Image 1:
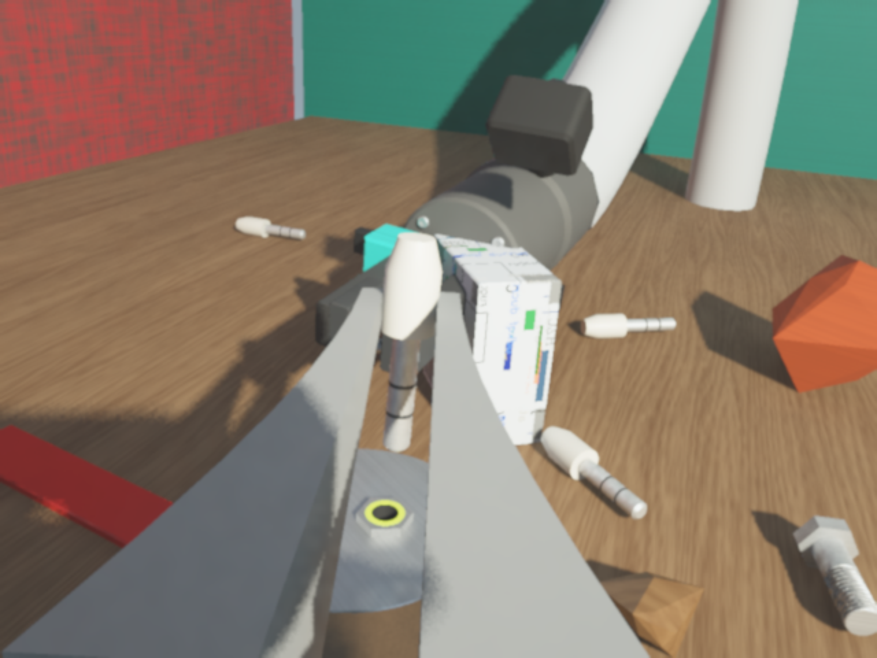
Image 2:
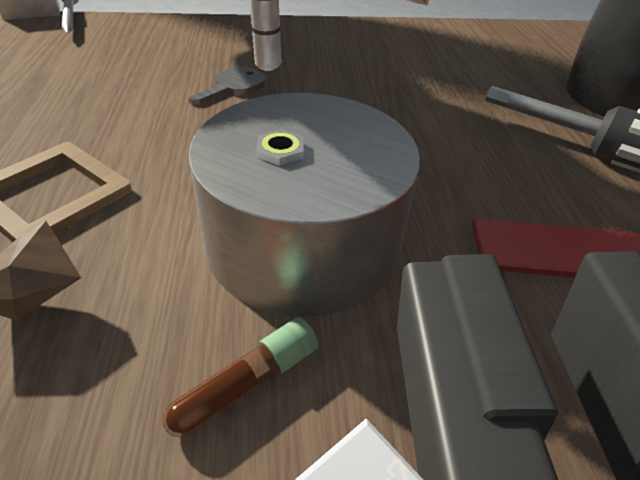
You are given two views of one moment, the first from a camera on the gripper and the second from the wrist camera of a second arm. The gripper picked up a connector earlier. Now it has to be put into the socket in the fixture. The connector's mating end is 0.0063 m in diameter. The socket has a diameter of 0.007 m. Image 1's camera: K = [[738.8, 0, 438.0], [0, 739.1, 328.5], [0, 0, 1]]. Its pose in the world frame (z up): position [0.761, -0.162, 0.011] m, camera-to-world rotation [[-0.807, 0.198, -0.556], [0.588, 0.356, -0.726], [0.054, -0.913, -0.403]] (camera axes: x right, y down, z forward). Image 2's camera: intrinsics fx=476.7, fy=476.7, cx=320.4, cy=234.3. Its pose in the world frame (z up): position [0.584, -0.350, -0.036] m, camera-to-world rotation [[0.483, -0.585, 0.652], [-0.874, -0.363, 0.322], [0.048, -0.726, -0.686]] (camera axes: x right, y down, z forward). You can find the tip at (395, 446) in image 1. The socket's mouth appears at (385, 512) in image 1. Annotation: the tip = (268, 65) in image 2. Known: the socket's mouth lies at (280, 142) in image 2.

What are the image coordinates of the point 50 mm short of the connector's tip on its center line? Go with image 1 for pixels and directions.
(416, 243)
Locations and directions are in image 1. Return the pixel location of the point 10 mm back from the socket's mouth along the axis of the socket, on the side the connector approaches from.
(386, 479)
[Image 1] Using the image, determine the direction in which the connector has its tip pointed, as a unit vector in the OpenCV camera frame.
[-0.11, 0.93, 0.34]
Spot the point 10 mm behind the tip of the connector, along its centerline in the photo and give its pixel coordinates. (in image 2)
(265, 24)
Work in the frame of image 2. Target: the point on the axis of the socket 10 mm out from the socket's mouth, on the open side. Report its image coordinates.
(280, 109)
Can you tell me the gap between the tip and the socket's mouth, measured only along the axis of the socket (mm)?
21.1 mm
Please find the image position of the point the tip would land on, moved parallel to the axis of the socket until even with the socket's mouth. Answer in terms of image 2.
(270, 140)
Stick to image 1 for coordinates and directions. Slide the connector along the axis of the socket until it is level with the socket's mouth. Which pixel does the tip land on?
(393, 518)
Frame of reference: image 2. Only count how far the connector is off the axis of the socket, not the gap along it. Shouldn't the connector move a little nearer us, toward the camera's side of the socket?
Yes
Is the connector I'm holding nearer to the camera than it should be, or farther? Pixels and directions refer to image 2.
It's farther than it should be.
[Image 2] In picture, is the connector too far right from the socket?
No
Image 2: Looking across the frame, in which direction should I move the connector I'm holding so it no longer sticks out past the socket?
To the right.
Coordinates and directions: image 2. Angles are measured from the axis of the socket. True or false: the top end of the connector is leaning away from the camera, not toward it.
False
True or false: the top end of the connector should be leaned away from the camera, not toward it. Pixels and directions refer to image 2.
True
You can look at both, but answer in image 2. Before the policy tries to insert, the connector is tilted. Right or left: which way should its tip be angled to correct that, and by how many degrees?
Left, 2 degrees
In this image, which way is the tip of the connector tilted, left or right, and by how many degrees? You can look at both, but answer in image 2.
Right, 2 degrees
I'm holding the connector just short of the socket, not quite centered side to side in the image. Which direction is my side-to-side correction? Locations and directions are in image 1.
Leftward.
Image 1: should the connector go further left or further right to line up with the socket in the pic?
further left
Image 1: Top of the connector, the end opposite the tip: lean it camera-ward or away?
Camera-ward
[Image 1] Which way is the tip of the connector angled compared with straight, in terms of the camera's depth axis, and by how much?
Toward the camera, 3°
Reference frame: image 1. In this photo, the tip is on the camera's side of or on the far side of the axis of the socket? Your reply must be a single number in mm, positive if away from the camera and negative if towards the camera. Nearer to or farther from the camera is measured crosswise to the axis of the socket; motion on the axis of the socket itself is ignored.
-2.1
